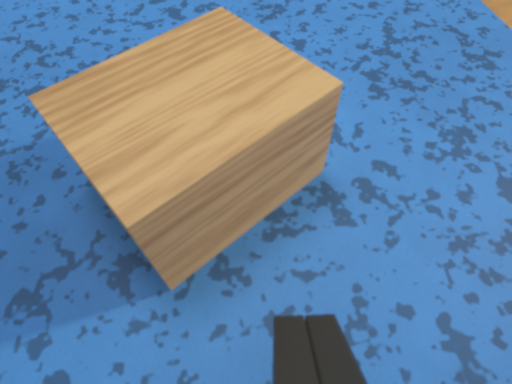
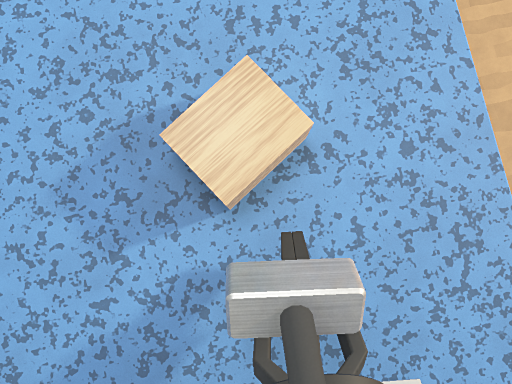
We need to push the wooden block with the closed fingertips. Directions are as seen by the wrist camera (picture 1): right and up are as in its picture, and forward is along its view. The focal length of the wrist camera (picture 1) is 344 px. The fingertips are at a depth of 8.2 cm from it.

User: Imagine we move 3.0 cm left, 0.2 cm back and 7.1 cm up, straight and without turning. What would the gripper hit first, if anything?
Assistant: Nothing
